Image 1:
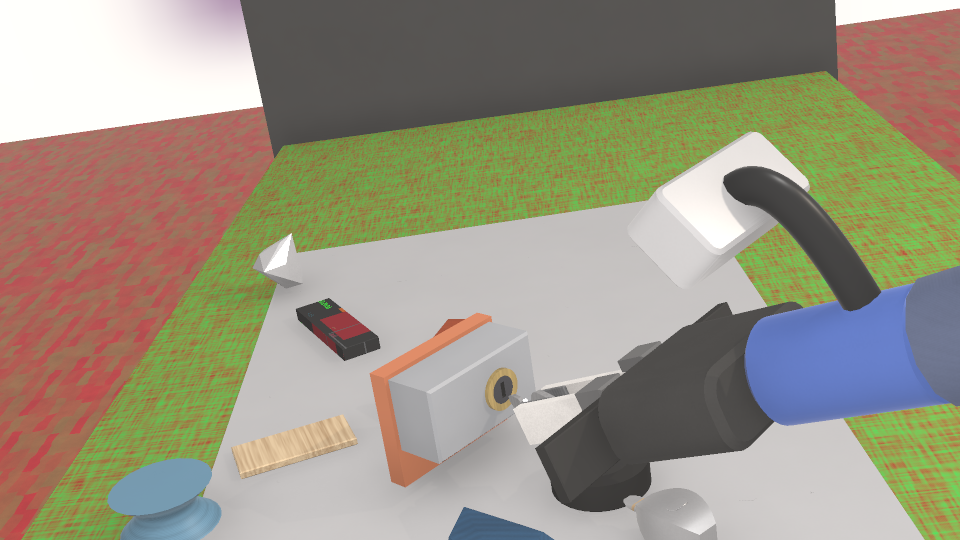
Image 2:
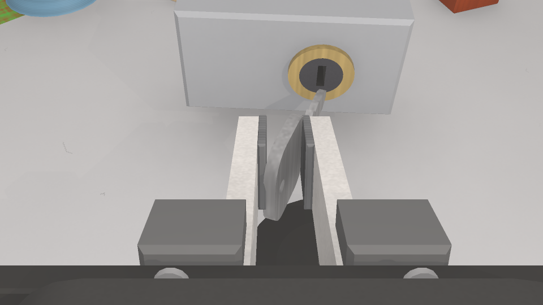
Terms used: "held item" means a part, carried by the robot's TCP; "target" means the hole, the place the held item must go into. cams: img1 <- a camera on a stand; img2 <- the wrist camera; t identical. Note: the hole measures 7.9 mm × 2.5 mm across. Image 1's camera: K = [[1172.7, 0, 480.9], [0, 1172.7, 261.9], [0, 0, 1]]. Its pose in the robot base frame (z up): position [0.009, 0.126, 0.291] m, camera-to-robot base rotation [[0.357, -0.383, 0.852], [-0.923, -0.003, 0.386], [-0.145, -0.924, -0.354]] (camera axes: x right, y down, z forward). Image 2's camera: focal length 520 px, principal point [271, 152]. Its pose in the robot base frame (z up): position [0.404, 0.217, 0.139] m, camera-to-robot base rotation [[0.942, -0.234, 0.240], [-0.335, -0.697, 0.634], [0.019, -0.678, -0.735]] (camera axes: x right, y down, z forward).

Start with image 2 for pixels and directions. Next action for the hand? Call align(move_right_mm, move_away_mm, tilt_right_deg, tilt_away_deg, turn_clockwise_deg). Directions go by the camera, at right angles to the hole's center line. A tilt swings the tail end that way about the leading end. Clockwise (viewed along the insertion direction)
align(-0.3, -3.7, 17, 8, 1)
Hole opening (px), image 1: [503, 389]
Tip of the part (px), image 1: [510, 397]
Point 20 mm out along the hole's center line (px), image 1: [535, 399]
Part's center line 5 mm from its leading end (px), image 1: [516, 400]
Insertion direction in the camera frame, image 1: [-0.72, -0.14, 0.67]
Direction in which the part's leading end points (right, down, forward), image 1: [-0.47, -0.16, 0.87]
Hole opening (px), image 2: [321, 76]
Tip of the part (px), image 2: [322, 92]
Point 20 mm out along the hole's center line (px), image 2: [322, 120]
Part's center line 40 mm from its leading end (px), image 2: [280, 176]
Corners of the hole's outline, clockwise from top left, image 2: [318, 65], [326, 65], [323, 86], [315, 85]
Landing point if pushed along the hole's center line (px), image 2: [322, 85]
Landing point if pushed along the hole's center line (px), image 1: [505, 395]
